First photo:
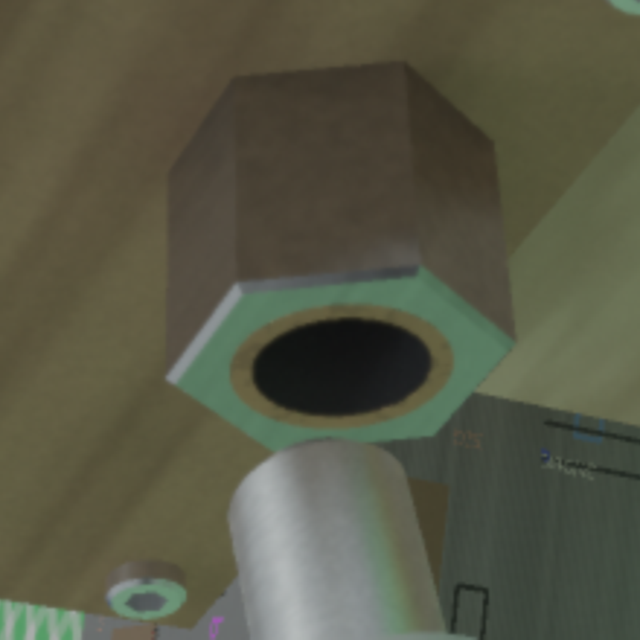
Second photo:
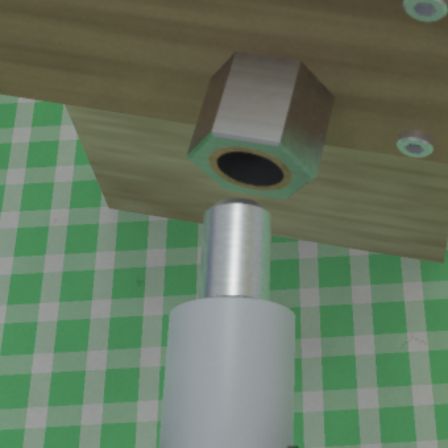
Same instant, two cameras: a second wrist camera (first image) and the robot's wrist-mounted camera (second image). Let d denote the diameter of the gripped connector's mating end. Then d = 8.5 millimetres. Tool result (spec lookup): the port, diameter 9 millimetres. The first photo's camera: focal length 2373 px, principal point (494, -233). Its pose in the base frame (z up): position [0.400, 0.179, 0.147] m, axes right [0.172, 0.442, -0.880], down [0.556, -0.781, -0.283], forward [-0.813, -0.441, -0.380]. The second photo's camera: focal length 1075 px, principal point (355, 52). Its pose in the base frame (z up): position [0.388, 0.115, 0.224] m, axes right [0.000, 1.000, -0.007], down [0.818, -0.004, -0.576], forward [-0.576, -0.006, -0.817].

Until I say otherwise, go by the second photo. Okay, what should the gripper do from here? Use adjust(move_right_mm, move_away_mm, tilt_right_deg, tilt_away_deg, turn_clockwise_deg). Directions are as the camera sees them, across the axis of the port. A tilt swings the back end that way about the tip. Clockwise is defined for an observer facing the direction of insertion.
adjust(0.2, 1.9, -11, -2, 0)
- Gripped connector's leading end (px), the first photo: (313, 479)
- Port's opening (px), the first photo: (342, 368)
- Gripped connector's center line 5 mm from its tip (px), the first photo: (333, 567)
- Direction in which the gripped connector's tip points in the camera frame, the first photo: [-0.24, -0.57, 0.79]
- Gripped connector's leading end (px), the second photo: (238, 207)
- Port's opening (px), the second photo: (250, 169)
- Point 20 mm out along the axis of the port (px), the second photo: (211, 313)
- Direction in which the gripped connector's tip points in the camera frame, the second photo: [-0.01, -0.86, 0.52]
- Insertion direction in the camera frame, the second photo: [0.18, -0.80, 0.57]
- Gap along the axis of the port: 7 mm
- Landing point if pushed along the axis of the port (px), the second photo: (250, 162)
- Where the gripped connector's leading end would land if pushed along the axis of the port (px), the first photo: (308, 358)

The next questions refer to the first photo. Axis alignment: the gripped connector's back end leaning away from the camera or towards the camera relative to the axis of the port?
Towards

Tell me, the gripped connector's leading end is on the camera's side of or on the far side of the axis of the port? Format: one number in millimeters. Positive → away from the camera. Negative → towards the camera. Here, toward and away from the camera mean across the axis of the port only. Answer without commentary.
-1

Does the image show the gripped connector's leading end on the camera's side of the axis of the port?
Yes
